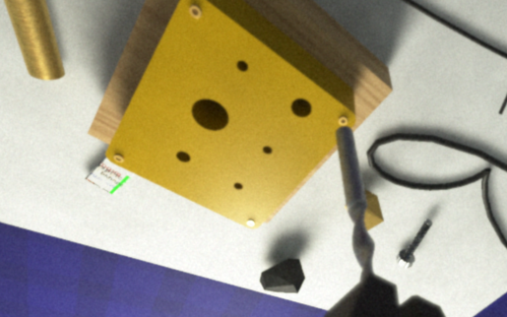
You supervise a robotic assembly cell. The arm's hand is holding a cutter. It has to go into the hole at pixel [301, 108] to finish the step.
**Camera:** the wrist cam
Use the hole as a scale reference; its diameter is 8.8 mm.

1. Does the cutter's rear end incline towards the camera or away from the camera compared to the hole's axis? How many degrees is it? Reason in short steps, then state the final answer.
Leading end at (344, 132)
50 mm back along its center line: (362, 236)
If it were straight, that would be at (346, 230)
The difference has a component of 5.7 px away from the camera
At about 2.48 px/mm, that's 5.7 / 2.48 = 2.3 mm
Its rear end leans asin(2.3 / 50) = 3° that way, so its leading end points towards the camera
Answer: 3° away
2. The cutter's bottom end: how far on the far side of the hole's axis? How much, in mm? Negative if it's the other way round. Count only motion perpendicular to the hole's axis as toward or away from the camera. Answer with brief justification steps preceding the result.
Leading end at (344, 132), hole at (301, 108)
Gap along the axis ≈ 32.4 mm
Pushed straight in, it lands at (343, 89)
Its miss has a component of 22.5 px towards the camera
Scale that way ≈ 2.22 px/mm
Offset = 22.5 / 2.22 = 10.1 mm
Answer: -10.1
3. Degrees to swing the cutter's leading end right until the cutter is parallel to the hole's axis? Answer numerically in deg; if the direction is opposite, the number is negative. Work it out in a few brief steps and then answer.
Leading end at (344, 132)
50 mm back along its center line: (362, 236)
If it were straight, that would be at (346, 230)
The difference has a component of 16.8 px right
At about 3.53 px/mm, that's 16.8 / 3.53 = 4.8 mm
Its rear end leans asin(4.8 / 50) = 6° that way, so its leading end points left
Answer: 6
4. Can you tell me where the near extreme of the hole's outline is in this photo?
(301, 98)
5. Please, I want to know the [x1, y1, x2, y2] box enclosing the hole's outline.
[291, 98, 311, 117]
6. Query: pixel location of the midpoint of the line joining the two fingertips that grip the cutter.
(383, 304)
